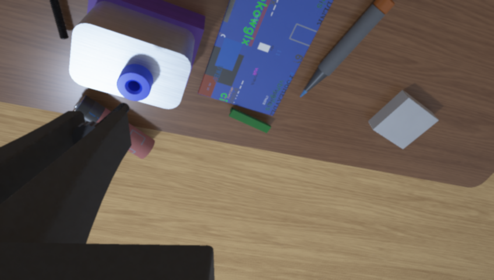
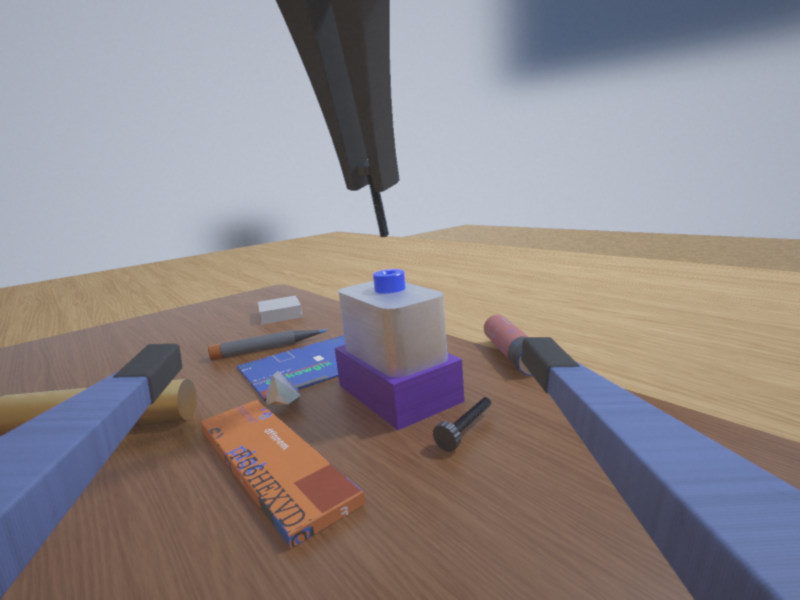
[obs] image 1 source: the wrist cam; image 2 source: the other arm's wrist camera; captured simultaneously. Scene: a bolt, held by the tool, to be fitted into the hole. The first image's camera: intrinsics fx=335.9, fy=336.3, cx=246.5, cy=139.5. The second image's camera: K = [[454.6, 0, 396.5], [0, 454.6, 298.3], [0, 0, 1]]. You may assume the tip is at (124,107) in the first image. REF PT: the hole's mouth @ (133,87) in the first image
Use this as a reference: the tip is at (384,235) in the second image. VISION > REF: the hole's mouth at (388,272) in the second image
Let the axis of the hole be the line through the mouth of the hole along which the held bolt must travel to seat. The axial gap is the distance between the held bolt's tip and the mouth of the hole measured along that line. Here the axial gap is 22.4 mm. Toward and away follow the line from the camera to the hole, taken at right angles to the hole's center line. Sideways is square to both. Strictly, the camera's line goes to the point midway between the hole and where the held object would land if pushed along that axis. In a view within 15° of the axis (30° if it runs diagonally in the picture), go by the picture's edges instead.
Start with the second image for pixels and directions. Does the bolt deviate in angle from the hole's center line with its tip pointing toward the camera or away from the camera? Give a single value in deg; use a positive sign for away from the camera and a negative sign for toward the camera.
14.3
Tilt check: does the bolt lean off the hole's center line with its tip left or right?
right
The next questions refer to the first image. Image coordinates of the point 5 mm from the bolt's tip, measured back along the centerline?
(121,110)
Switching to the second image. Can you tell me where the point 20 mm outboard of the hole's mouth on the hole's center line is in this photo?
(385,239)
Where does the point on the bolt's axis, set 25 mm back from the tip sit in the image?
(376,194)
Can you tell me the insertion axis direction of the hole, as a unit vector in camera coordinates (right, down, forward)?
[0.09, 0.96, 0.26]
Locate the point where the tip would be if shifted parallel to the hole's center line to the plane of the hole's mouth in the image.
(388,272)
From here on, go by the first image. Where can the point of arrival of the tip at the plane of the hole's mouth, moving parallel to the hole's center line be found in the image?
(132,86)
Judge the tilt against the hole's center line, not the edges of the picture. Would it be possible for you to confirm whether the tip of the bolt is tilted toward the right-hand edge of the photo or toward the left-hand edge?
It is tilted toward the right-hand edge.
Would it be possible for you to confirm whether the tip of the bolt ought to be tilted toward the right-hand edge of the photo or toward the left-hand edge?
It ought to be tilted toward the left-hand edge.
